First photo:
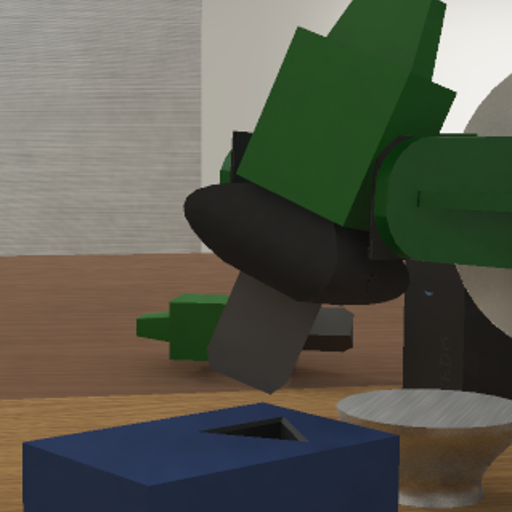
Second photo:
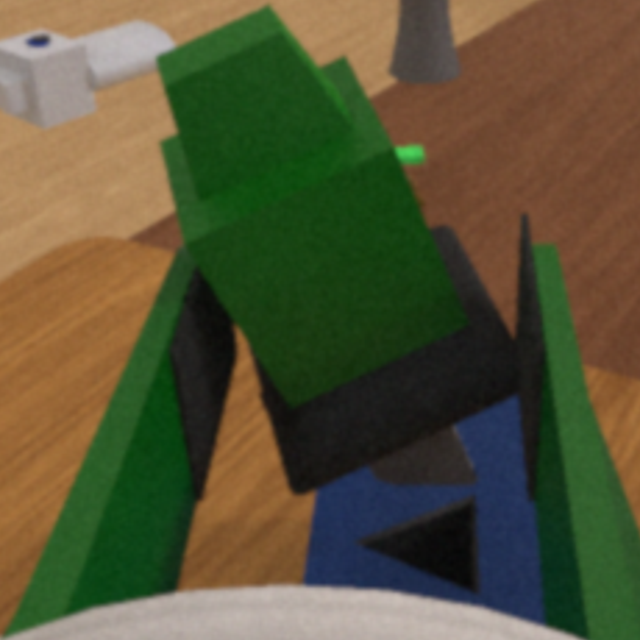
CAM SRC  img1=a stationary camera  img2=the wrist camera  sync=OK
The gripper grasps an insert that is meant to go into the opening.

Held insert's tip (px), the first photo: x=241, y=377
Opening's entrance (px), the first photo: x=262, y=429
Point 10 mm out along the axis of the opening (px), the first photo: x=263, y=381
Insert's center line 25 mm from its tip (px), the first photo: x=290, y=263
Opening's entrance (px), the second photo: x=435, y=541
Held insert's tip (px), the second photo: x=439, y=466
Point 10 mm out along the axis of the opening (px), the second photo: x=435, y=494
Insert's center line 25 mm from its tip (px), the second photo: x=388, y=369
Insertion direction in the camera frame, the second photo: [0.00, 0.85, 0.53]
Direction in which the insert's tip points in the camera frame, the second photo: [0.29, 0.65, 0.70]
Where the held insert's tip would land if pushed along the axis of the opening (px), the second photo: x=439, y=519
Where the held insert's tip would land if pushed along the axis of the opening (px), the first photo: x=240, y=432
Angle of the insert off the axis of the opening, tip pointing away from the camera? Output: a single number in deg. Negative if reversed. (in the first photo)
4
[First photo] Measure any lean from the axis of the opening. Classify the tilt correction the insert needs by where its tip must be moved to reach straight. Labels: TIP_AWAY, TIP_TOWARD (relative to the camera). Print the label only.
TIP_TOWARD
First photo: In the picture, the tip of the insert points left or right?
left
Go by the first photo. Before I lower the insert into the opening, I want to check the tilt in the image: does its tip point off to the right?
No
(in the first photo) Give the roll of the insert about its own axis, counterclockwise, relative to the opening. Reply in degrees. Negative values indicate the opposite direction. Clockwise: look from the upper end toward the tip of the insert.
16
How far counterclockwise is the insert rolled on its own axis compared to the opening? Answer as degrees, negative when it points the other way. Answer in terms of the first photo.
16
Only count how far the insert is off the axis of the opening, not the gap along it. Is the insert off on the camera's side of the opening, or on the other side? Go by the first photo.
the camera's side
